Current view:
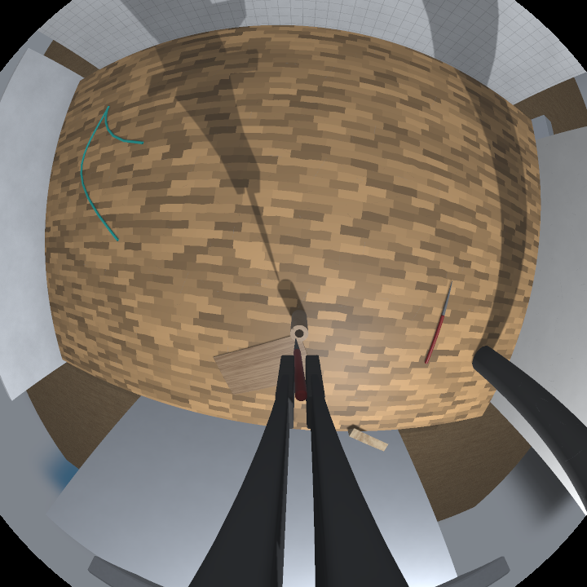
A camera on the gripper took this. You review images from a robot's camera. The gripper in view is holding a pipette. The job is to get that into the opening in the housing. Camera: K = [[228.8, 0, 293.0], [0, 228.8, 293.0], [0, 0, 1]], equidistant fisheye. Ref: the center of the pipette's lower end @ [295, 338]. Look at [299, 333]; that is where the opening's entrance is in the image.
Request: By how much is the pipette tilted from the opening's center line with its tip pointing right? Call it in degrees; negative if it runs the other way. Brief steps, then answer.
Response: Tip at [295, 338]
50 mm back along its center line: [297, 352]
If it were straight, that would be at [294, 366]
The difference has a component of 2.1 px right
At about 1.33 px/mm, that's 2.1 / 1.33 = 1.6 mm
Its tail end leans asin(1.6 / 50) = 2° that way, so its tip points left
Final answer: -2

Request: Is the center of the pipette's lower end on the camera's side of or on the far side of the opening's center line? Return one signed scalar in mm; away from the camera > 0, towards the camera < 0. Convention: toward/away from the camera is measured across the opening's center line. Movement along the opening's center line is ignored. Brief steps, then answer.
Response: Tip at [295, 338], opening at [299, 333]
Gap along the axis ≈ 8.8 mm
Pushed straight in, it lands at [295, 335]
Its miss has a component of 1.6 px away from the camera
Scale that way ≈ 0.92 px/mm
Offset = 1.6 / 0.92 = 1.7 mm
Final answer: 1.7

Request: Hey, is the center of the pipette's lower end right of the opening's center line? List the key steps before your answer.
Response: Tip at [295, 338], opening at [299, 333]
Gap along the axis ≈ 8.8 mm
Pushed straight in, it lands at [295, 335]
Its miss has a component of 3.4 px left
Scale that way ≈ 1.01 px/mm
Offset = 3.4 / 1.01 = 3.4 mm
Final answer: No

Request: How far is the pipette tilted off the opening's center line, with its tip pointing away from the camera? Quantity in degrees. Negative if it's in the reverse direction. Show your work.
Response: If it were straight, the pipette would be seen about 25° from end-on
It's seen about 12° from end-on
Its tail end leans 25 - 12 = 13° towards the camera, so its tip points away from the camera
Final answer: 13

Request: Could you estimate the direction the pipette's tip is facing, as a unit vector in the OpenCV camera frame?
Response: [-0.01, -0.01, 1.00]

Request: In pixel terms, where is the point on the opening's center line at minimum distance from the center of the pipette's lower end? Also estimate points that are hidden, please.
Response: [299, 337]
